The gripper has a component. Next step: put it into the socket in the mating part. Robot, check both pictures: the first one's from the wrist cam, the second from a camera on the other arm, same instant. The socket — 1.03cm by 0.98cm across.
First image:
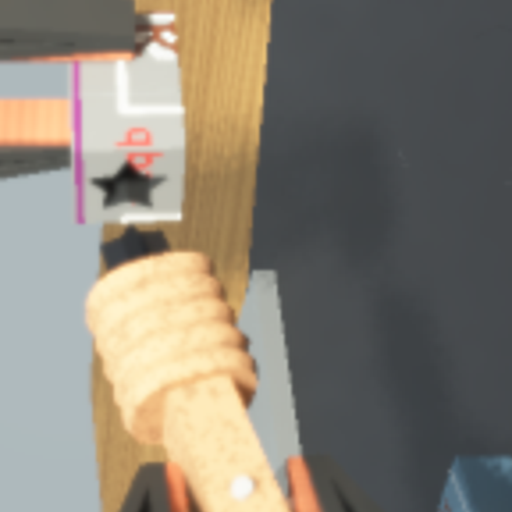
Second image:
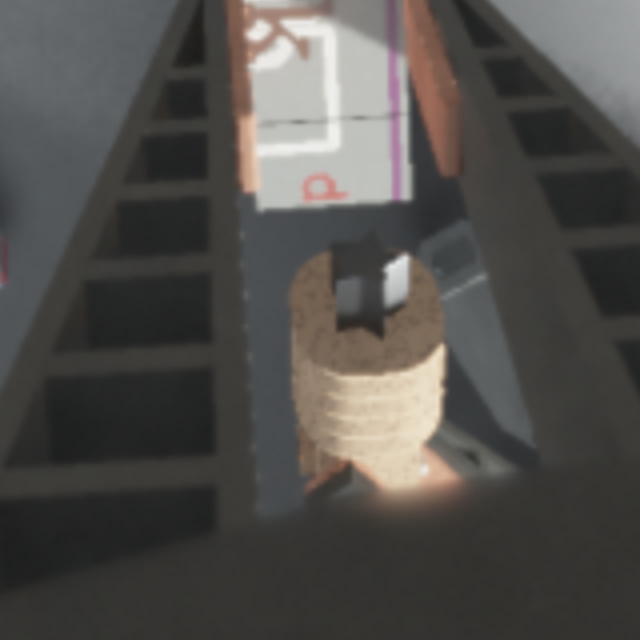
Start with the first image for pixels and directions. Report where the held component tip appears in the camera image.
(130, 243)

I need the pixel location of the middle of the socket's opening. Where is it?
(127, 187)

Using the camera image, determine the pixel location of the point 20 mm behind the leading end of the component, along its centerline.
(183, 379)

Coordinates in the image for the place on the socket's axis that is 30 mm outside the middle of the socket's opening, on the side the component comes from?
(138, 388)

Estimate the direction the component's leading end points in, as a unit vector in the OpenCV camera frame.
[-0.28, -0.79, 0.55]

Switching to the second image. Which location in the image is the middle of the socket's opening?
(326, 162)

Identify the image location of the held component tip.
(366, 259)

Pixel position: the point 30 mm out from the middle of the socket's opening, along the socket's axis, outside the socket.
(338, 404)

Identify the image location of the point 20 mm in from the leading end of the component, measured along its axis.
(365, 376)

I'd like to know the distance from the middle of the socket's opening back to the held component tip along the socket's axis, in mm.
12

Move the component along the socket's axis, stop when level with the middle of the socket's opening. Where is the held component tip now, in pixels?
(362, 161)

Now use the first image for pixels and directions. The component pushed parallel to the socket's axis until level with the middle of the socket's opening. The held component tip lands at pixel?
(126, 169)

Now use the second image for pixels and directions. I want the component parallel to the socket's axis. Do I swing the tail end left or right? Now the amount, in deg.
2° right

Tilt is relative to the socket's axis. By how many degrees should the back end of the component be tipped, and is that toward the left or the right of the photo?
2°, toward the right.

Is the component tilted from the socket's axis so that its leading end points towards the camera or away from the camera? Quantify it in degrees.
15° towards

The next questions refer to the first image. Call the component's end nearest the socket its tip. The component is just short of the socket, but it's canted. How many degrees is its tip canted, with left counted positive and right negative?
+15°

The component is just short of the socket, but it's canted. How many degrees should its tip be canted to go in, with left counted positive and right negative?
-15°
